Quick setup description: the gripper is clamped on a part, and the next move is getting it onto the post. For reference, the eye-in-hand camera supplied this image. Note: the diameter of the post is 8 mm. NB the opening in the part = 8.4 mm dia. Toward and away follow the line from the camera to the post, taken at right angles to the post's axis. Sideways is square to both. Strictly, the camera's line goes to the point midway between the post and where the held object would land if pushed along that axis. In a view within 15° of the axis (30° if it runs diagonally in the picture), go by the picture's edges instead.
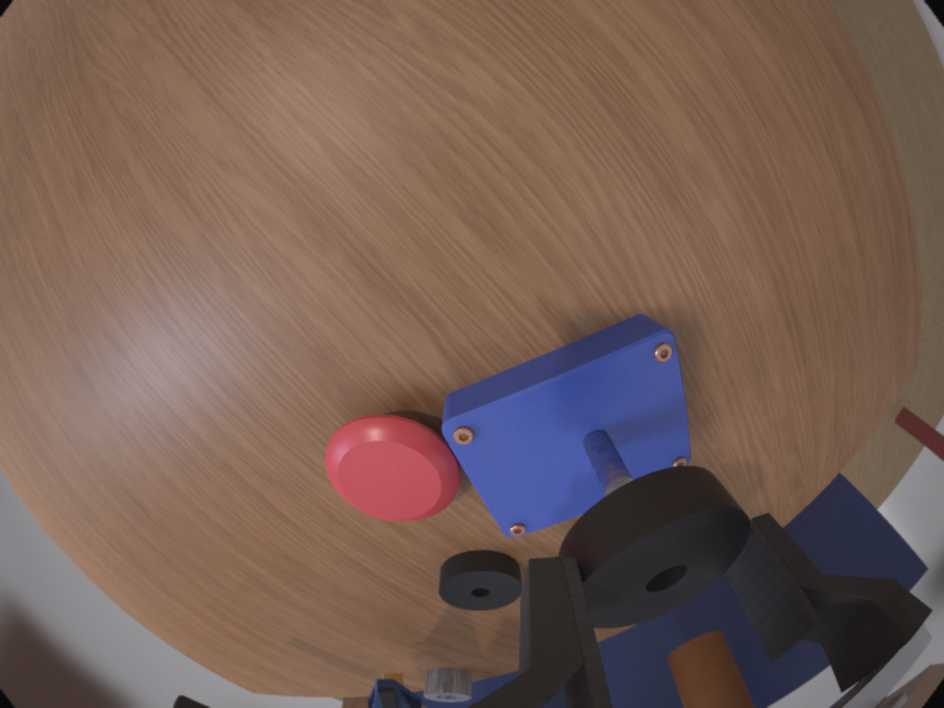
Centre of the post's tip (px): (620, 489)
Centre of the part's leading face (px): (644, 535)
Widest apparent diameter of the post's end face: 33 px
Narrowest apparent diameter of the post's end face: 21 px
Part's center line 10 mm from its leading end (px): (663, 572)
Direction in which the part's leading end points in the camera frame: [-0.02, -0.36, 0.93]
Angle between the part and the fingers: 1.4°

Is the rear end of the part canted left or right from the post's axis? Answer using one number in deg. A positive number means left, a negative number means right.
-1.4

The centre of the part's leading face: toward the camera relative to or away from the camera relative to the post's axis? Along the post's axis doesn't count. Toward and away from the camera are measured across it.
Toward

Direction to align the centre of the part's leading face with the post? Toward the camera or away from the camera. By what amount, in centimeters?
Away, 0.25 cm
